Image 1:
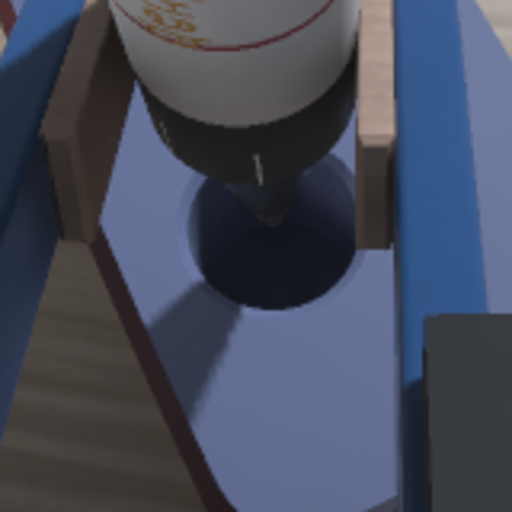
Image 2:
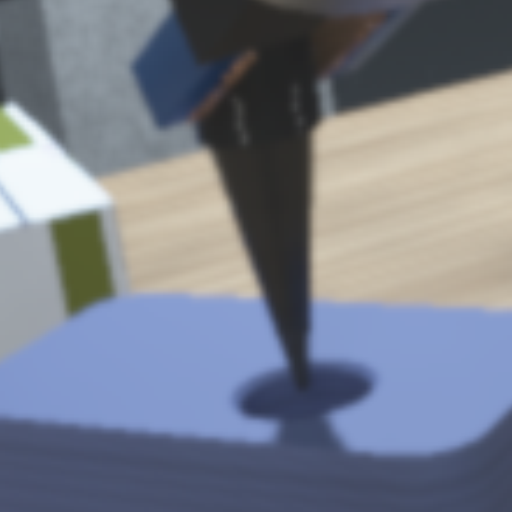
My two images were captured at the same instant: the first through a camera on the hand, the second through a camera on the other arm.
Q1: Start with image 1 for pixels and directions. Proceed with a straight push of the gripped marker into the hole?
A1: Yes. It's lined up and straight, so slide it straight in.
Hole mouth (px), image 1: [272, 224]
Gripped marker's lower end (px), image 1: [273, 220]
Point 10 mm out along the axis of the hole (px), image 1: [268, 195]
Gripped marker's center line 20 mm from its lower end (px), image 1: [262, 156]
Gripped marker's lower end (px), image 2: [303, 387]
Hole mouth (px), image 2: [304, 389]
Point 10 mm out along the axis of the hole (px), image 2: [292, 321]
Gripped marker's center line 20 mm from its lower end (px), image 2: [279, 250]
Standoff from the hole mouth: 0 mm
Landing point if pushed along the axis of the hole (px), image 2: [303, 388]
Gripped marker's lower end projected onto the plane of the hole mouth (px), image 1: [273, 220]
